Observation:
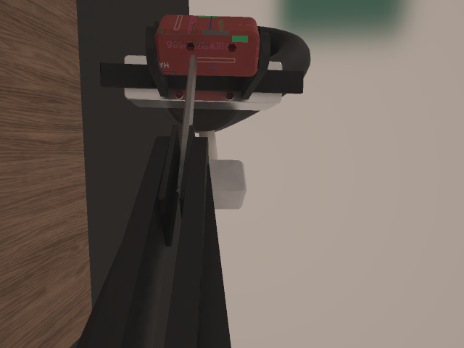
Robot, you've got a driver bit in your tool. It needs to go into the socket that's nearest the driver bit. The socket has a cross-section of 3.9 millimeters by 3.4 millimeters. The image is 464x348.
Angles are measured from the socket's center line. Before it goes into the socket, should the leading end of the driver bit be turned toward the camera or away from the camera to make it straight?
away

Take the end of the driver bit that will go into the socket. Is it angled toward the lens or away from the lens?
Toward the lens

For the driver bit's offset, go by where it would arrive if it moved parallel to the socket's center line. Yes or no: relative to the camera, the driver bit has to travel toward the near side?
Yes

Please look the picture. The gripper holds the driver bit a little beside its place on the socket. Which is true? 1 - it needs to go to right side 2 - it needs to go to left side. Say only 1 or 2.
2

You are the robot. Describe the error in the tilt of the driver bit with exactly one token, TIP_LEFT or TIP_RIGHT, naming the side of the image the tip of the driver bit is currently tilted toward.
TIP_LEFT

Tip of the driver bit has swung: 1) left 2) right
1

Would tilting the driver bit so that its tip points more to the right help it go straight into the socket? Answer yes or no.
yes
